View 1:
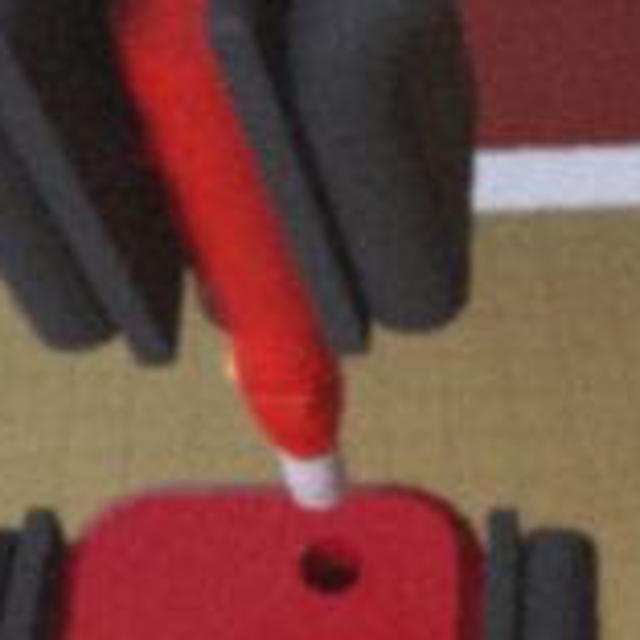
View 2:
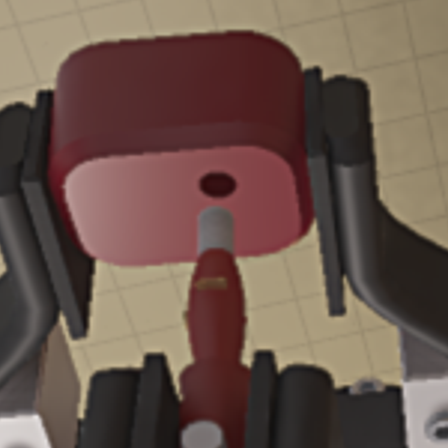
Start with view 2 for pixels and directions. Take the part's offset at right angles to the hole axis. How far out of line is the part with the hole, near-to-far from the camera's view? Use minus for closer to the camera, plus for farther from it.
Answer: -2.1 mm
